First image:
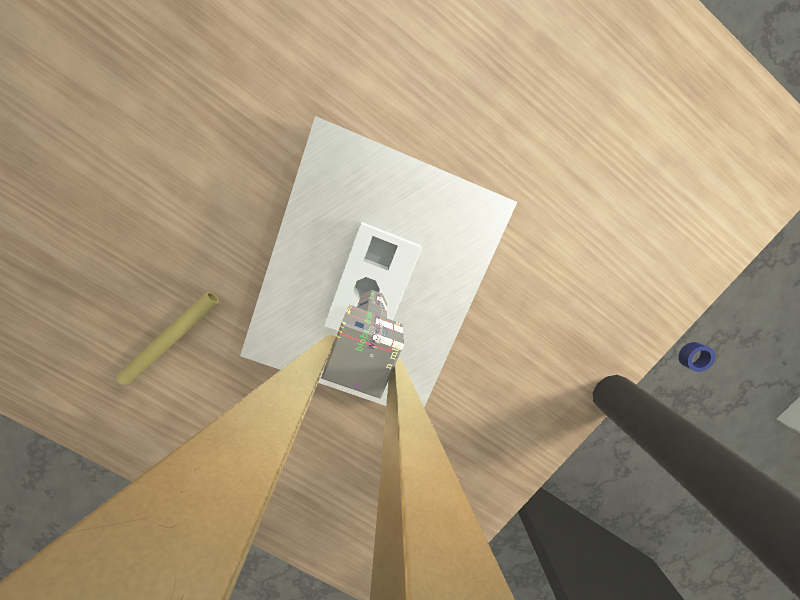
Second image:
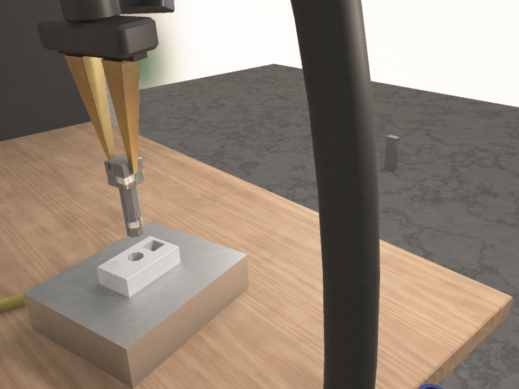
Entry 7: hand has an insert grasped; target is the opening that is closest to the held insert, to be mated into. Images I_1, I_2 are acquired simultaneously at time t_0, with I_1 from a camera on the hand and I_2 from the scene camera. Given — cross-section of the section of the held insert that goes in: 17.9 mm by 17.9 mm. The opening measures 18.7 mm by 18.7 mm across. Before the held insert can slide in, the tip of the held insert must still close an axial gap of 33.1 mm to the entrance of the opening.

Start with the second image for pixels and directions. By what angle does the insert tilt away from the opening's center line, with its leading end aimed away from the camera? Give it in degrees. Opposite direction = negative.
1.4
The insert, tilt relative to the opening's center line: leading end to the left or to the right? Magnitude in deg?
1.4 degrees right
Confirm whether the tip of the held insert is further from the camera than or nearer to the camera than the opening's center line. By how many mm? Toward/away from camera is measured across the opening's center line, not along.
5.0 mm nearer
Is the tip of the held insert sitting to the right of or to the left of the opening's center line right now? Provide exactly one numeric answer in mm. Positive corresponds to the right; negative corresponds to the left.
3.9
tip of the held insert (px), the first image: (372, 304)
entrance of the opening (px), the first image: (366, 290)
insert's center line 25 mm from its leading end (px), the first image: (370, 315)
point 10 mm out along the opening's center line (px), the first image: (365, 293)
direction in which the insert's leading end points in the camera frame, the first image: [-0.02, -0.26, 0.96]
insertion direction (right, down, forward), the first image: [-0.03, -0.23, 0.97]
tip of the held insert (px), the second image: (135, 232)
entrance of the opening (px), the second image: (135, 256)
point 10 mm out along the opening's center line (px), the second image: (134, 249)
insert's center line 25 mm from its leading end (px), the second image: (132, 213)
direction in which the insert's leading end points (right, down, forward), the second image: [0.04, 0.89, 0.45]
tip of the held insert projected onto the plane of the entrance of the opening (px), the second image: (139, 258)
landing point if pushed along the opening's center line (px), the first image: (374, 293)
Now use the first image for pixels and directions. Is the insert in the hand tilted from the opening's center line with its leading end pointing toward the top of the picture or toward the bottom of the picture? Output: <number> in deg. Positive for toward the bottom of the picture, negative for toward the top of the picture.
-1.9
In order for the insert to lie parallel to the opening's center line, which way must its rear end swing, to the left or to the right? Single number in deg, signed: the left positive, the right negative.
-0.5
